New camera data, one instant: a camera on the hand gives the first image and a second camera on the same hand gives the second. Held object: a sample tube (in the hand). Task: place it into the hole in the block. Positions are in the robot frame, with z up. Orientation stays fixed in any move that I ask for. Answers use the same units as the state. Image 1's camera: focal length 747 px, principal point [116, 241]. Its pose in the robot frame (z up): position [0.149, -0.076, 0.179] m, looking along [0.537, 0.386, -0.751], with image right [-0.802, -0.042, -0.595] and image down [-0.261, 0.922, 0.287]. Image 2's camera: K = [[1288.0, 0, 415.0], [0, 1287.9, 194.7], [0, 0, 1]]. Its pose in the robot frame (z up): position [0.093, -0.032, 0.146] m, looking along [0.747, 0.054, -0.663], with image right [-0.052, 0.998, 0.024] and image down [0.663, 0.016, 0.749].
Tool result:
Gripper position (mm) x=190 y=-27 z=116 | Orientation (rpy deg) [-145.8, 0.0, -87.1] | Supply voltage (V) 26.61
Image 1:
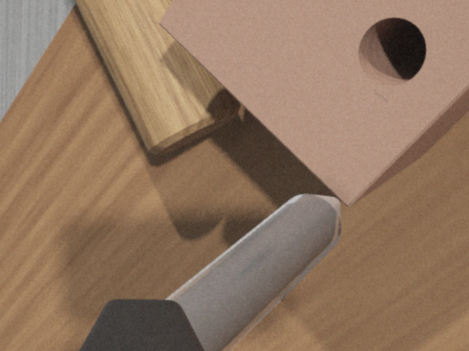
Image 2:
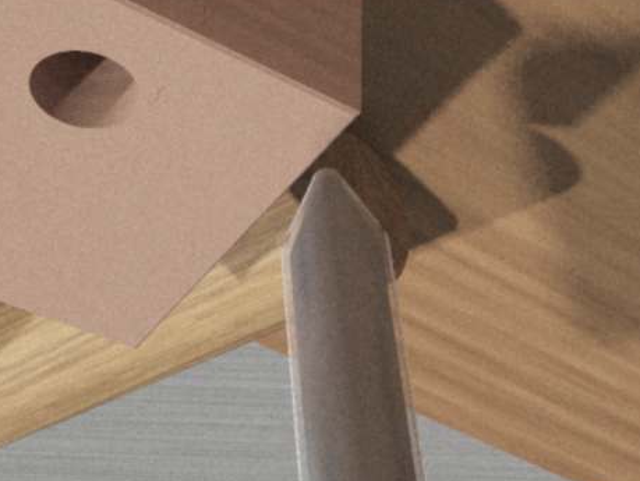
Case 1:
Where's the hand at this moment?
x=190 y=-27 z=116
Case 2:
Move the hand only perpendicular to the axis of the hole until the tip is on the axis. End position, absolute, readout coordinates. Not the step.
x=187 y=-52 z=116
